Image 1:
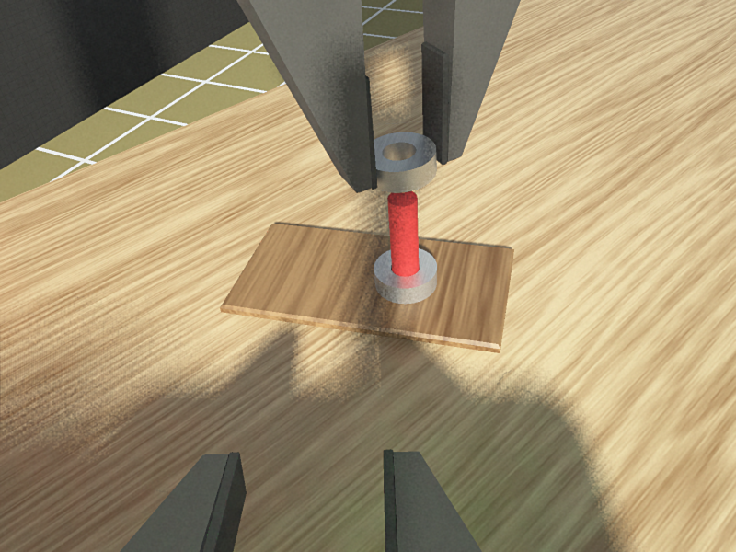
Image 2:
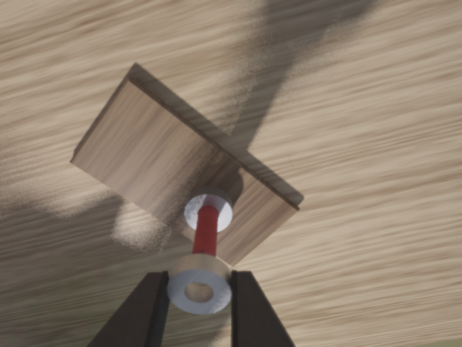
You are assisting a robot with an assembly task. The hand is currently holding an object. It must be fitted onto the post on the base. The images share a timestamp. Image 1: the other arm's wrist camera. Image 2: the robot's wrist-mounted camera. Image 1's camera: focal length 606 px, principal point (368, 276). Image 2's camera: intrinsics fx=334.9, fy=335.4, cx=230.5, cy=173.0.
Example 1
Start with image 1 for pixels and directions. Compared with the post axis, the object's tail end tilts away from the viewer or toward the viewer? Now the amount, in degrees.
Toward, 1°
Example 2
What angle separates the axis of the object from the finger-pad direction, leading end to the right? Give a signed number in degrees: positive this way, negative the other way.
3
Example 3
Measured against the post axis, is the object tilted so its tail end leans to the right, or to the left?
Left
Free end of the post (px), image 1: (402, 197)
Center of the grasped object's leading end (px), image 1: (400, 172)
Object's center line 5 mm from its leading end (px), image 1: (399, 158)
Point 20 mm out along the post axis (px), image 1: (400, 141)
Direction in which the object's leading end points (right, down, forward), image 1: [0.11, 0.73, 0.68]
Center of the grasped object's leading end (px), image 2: (201, 276)
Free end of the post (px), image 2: (203, 258)
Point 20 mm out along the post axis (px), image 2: (199, 300)
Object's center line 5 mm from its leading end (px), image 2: (199, 287)
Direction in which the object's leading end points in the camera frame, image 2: [0.05, -0.48, 0.87]
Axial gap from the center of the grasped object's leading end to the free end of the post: 0.93 cm
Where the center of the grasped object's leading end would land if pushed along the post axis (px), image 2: (203, 258)
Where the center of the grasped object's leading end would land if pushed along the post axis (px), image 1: (402, 197)
